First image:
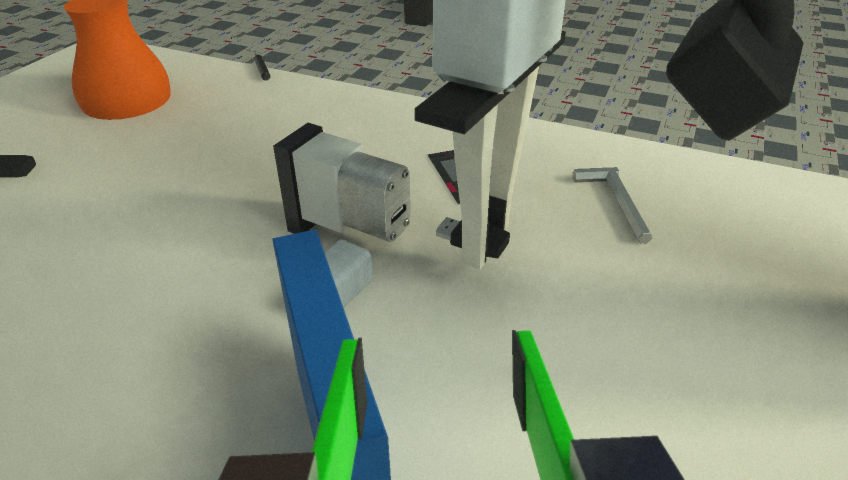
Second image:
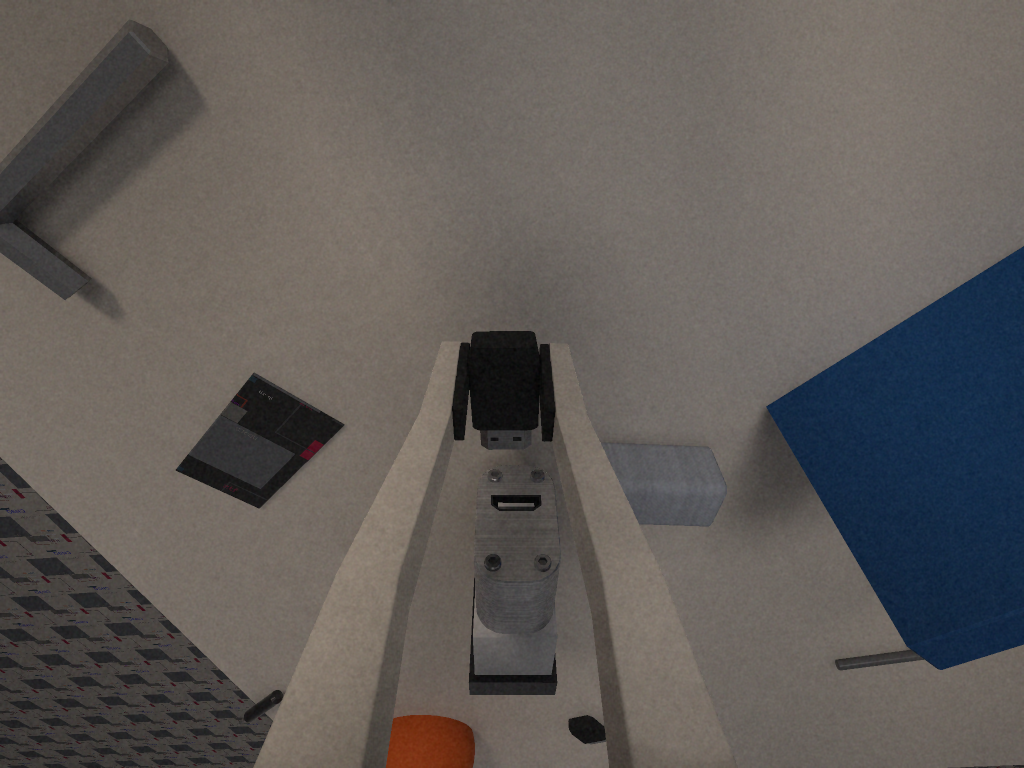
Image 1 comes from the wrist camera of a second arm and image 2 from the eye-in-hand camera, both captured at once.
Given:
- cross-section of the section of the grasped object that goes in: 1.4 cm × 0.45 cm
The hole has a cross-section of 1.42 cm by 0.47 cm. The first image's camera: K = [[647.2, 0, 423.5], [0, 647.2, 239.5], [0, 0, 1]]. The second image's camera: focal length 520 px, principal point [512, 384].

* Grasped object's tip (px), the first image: [441, 225]
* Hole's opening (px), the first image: [398, 212]
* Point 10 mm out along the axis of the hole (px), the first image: [414, 218]
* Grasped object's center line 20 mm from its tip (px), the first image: [476, 236]
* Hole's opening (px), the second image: [516, 502]
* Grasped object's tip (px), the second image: [506, 444]
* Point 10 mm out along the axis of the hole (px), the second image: [517, 481]
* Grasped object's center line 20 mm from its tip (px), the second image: [504, 388]
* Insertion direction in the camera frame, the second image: [-0.02, 0.78, 0.63]
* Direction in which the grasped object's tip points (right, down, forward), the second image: [0.01, 0.79, 0.62]
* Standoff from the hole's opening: 24.2 mm
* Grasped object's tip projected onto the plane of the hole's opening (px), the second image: [505, 499]
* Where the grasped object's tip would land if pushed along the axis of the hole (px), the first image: [402, 211]

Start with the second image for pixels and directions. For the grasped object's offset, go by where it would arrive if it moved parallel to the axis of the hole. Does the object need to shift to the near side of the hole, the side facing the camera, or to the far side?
near

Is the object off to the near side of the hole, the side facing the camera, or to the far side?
far

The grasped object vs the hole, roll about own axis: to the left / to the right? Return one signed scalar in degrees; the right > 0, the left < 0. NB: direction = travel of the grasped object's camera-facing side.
-0.4

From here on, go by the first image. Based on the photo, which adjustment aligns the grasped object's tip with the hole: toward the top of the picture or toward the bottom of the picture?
Down

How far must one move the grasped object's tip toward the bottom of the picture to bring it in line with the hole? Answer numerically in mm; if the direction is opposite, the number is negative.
1.3
